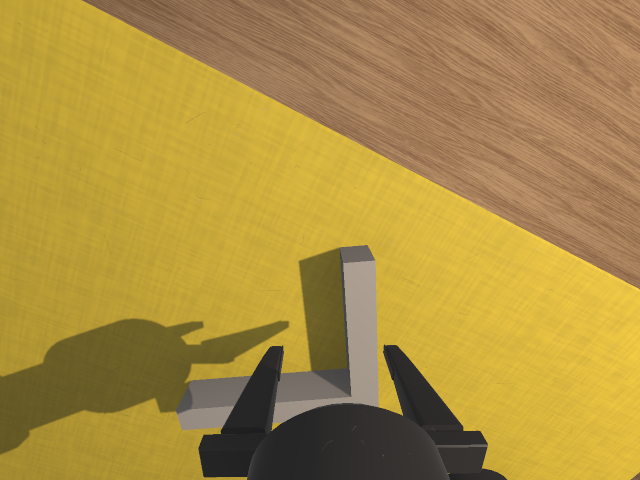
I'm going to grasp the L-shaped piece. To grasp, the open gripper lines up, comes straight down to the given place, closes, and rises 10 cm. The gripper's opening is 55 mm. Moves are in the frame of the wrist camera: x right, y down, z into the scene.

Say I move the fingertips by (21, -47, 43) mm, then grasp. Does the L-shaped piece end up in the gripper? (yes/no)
yes

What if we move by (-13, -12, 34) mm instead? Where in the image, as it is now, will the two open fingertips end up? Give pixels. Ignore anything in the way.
(271, 312) and (353, 311)

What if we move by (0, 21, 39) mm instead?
(290, 358) and (370, 357)

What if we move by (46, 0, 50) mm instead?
(355, 322) and (431, 322)

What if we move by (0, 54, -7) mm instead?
(282, 457) and (386, 456)

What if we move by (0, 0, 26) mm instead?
(288, 333) and (374, 333)

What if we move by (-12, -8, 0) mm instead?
(261, 334) and (361, 333)

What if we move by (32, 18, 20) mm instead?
(340, 366) and (428, 365)

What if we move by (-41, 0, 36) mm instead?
(229, 329) and (311, 328)
